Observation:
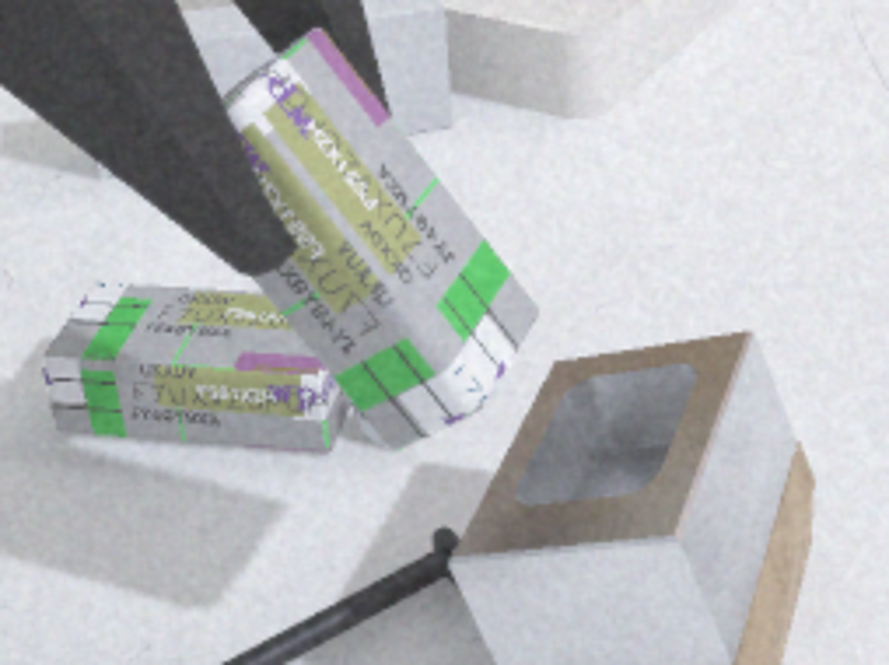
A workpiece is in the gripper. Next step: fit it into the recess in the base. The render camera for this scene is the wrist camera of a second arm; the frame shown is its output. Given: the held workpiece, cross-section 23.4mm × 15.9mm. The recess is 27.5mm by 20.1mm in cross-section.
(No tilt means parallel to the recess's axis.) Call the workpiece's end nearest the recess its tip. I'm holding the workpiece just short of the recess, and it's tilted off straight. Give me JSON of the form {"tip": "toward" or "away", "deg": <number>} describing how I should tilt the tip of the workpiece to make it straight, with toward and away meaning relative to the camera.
{"tip": "away", "deg": 10}

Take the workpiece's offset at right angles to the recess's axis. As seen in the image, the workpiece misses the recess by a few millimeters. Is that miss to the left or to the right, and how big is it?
To the left, 13.4 mm

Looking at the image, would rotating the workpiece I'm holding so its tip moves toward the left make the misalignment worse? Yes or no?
No

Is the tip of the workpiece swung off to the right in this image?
Yes.
